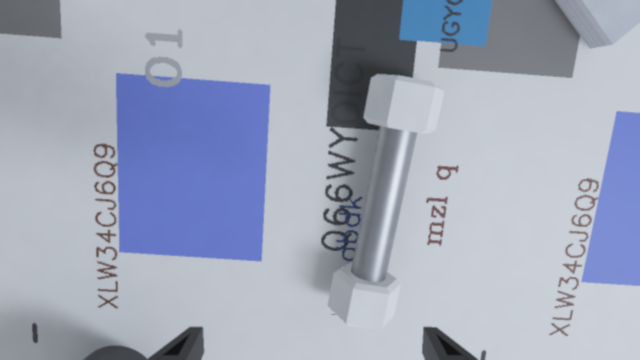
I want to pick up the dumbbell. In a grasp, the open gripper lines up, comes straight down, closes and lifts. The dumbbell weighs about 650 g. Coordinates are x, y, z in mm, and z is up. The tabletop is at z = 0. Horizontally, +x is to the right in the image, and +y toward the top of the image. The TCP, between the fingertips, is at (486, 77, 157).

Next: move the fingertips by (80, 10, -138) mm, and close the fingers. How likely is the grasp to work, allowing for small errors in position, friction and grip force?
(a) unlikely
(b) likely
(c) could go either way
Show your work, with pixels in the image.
Open fingertips: (379, 206) and (490, 206)
Their height above the table: 19 mm
Way in: a finger hits the dumbbell at (381, 218).
Answer: a

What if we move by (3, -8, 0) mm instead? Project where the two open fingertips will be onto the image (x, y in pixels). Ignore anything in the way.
(213, 359) and (430, 359)
